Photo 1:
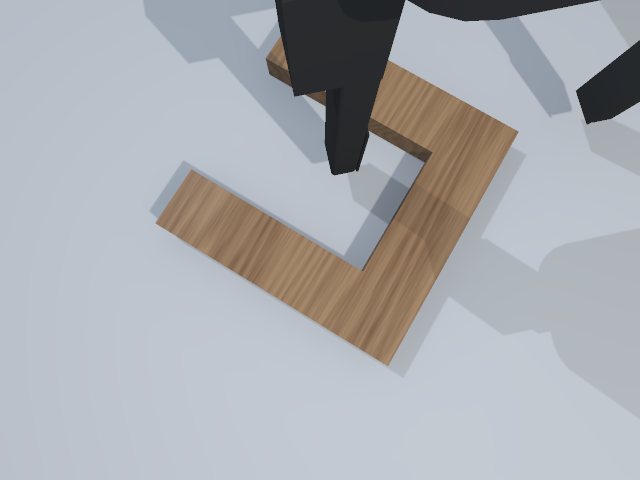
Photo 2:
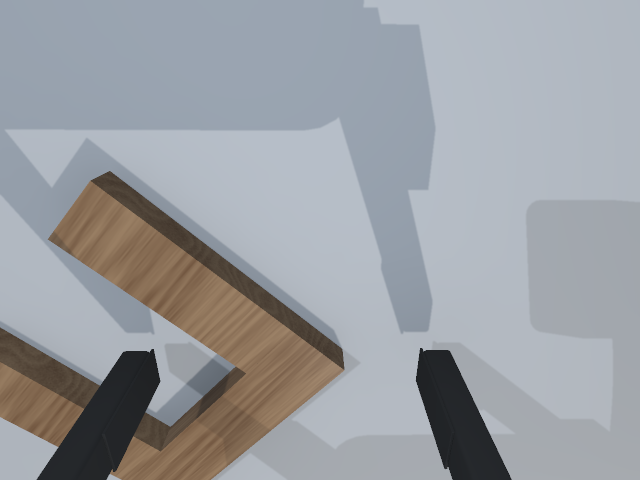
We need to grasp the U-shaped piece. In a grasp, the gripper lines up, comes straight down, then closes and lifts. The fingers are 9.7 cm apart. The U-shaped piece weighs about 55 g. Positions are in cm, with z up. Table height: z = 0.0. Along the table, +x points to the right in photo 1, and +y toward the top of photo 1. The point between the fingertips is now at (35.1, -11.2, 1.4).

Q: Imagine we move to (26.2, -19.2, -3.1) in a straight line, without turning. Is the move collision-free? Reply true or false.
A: false
